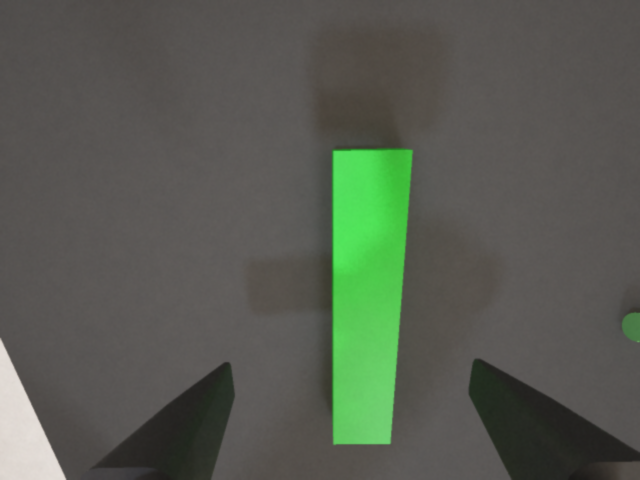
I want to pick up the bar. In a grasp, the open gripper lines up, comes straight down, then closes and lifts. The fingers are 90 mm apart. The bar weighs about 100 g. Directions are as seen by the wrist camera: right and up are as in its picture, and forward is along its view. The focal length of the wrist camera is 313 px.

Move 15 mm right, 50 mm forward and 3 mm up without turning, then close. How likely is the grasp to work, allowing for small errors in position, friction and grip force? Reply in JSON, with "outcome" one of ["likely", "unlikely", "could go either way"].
{"outcome": "could go either way"}
